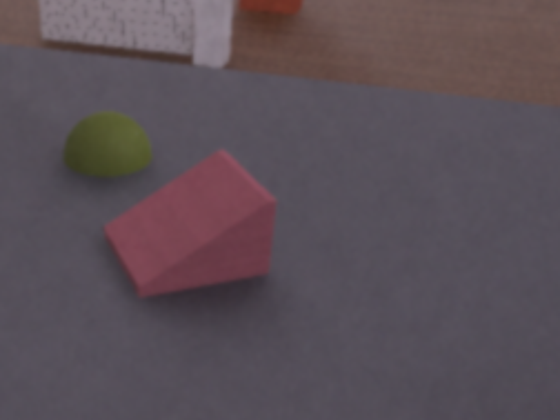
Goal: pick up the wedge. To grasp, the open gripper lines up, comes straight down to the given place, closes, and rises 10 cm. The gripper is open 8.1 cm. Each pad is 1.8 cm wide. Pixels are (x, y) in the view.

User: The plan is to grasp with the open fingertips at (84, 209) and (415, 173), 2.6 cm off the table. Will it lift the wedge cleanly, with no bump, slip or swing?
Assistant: No
